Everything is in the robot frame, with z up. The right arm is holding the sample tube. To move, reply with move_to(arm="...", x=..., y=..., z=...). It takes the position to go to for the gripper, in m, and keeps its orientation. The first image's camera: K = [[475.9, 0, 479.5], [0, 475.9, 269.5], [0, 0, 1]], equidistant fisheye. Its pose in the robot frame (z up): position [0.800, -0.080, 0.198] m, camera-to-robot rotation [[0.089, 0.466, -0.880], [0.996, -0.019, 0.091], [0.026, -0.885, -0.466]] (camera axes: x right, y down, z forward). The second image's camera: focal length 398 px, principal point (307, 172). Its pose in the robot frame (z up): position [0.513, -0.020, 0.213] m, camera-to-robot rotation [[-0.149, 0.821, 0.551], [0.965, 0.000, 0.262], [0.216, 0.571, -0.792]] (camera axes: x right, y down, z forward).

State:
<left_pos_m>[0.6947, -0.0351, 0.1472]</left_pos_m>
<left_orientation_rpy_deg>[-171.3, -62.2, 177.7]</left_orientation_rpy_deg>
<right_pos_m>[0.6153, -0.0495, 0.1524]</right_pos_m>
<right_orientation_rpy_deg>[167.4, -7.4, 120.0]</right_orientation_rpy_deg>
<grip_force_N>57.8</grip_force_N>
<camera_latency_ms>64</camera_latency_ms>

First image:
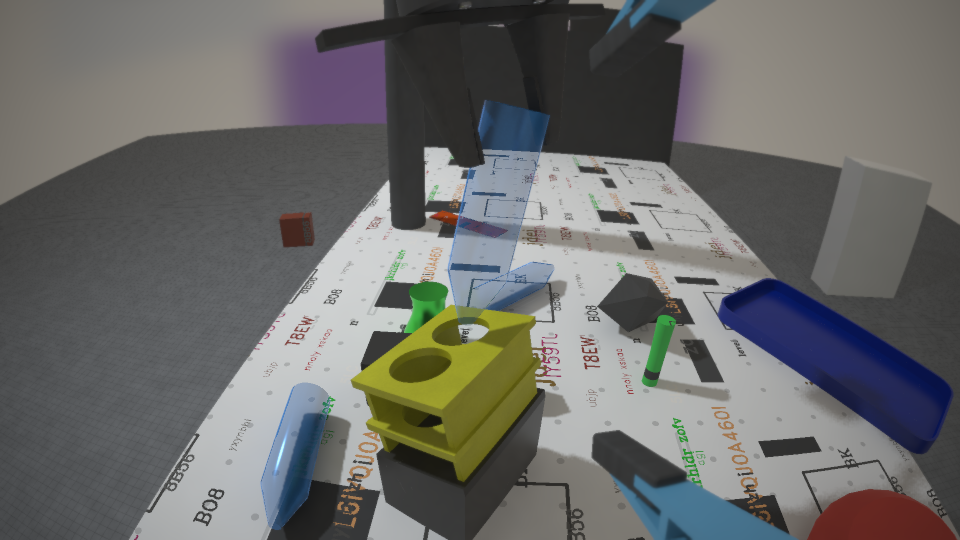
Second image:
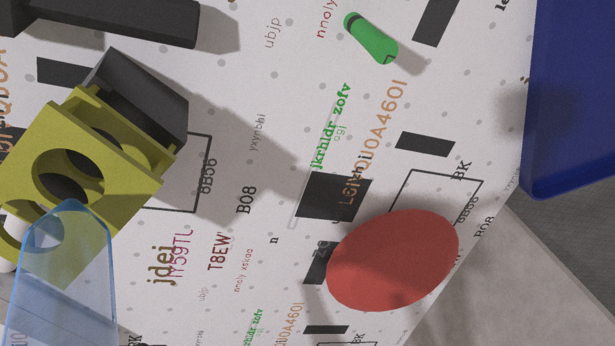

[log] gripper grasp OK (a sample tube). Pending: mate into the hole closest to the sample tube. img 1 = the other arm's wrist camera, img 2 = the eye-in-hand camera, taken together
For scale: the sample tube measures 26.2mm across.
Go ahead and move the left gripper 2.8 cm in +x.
move_to(arm="left", x=0.7227, y=-0.0351, z=0.1472)
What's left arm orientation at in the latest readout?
[-171.3, -62.2, 177.7]
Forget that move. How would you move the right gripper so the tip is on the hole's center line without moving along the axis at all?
move_to(arm="right", x=0.6086, y=-0.0528, z=0.1509)
